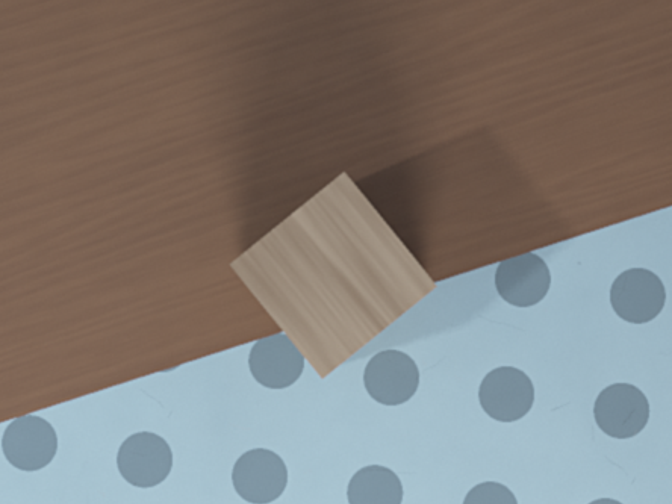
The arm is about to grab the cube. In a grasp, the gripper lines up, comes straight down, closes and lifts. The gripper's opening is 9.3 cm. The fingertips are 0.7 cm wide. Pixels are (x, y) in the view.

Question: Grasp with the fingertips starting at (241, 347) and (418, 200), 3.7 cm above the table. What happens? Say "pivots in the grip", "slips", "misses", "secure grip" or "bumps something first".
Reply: secure grip
